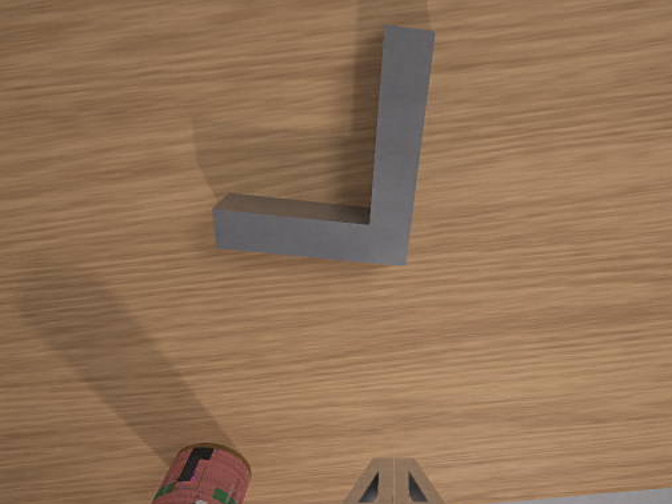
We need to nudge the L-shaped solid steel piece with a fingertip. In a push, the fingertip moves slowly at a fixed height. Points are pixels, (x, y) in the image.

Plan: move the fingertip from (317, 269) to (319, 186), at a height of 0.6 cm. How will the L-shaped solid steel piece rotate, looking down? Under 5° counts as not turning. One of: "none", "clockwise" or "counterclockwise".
clockwise
